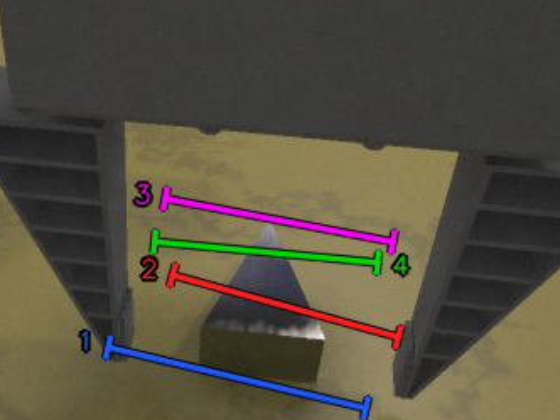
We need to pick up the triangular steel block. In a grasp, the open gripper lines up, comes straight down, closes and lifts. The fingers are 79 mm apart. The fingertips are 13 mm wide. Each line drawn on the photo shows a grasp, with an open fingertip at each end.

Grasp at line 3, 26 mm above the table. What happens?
The fingers miss it, and close on air.
